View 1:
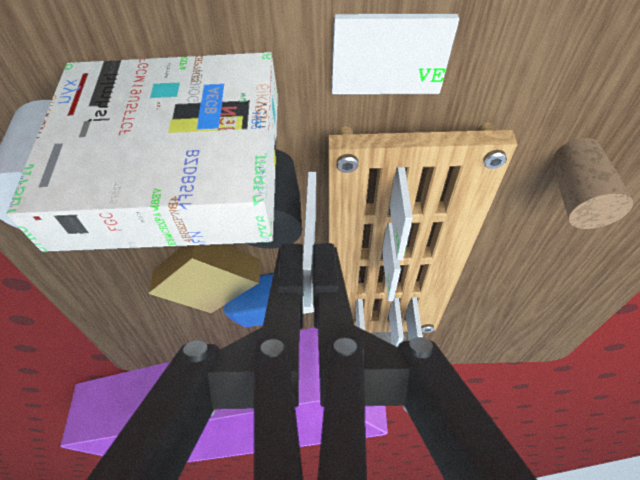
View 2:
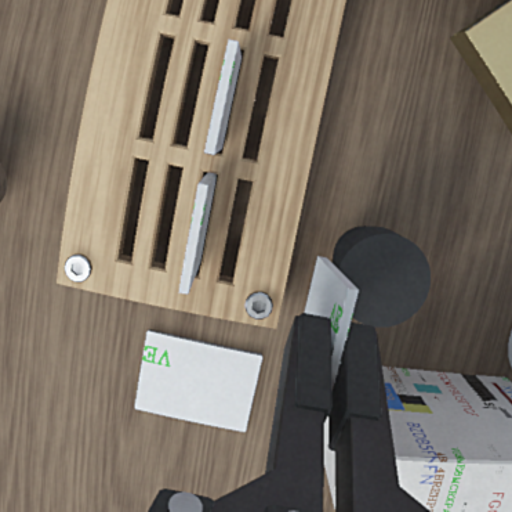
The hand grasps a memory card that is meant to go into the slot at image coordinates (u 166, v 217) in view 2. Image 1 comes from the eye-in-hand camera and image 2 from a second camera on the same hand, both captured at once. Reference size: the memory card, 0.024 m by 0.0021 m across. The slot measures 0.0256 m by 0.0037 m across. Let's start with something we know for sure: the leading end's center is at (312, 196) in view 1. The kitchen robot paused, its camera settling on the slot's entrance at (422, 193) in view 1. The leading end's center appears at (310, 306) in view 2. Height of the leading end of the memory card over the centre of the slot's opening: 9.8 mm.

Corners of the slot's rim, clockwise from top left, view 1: (423, 167), (434, 167), (422, 215), (412, 215)
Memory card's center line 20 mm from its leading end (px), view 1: (309, 252)
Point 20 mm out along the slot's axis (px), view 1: (431, 242)
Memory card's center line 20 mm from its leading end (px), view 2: (326, 332)
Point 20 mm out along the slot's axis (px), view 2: (153, 232)
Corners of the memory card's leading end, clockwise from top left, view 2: (317, 256), (326, 257), (303, 354), (294, 353)
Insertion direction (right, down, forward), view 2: [-0.12, -0.09, 0.99]
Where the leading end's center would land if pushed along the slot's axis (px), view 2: (306, 295)
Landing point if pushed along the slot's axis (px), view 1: (311, 172)

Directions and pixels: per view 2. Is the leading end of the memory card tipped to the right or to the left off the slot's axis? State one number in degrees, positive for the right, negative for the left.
-3.8

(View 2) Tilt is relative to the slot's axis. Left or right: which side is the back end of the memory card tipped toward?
Right

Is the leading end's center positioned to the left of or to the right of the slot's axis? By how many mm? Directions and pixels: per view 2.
34.0 mm right

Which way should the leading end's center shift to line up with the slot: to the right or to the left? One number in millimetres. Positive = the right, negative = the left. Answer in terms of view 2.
-34.0

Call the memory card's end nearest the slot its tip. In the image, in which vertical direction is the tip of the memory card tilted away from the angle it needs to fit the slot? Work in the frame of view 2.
Down

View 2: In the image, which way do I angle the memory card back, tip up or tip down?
Tip up

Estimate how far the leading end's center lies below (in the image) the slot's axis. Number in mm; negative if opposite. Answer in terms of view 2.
19.8

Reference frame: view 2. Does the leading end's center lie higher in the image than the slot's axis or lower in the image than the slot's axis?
Lower

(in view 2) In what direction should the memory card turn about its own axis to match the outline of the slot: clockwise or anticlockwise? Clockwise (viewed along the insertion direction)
Anticlockwise
